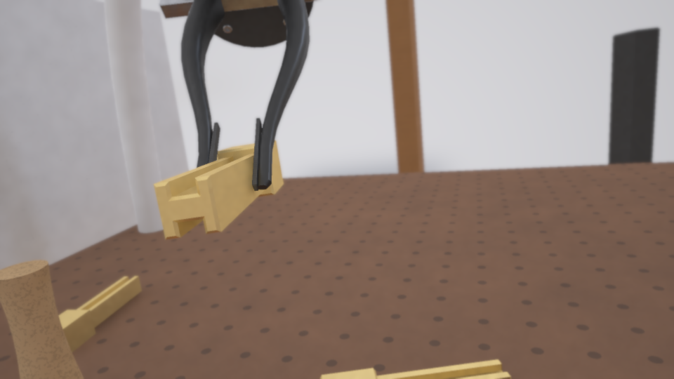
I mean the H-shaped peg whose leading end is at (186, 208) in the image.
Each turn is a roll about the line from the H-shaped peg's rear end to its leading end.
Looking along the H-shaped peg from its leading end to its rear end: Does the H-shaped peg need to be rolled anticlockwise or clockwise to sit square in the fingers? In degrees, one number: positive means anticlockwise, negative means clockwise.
-3
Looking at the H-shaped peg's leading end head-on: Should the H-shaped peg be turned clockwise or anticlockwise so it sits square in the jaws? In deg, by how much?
Clockwise, 3°
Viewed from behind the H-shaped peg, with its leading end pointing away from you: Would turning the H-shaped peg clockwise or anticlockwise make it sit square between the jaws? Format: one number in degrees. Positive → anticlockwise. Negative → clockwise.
3
